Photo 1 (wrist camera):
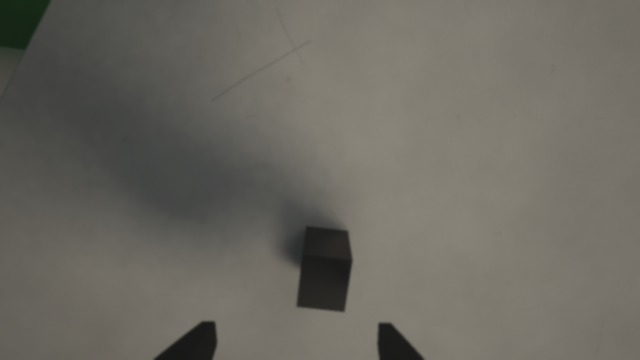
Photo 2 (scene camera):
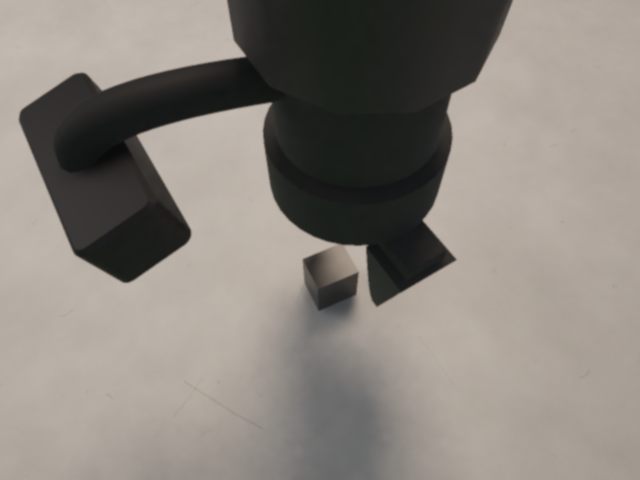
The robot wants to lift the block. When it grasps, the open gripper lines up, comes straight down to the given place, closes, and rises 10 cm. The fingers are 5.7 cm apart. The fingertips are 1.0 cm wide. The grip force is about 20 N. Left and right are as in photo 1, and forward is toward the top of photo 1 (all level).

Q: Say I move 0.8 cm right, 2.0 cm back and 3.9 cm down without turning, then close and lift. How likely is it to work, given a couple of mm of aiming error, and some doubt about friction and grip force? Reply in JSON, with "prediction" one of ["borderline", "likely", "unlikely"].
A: {"prediction": "unlikely"}

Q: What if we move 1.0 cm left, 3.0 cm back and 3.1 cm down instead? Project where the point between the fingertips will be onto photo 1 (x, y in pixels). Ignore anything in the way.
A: (283, 340)
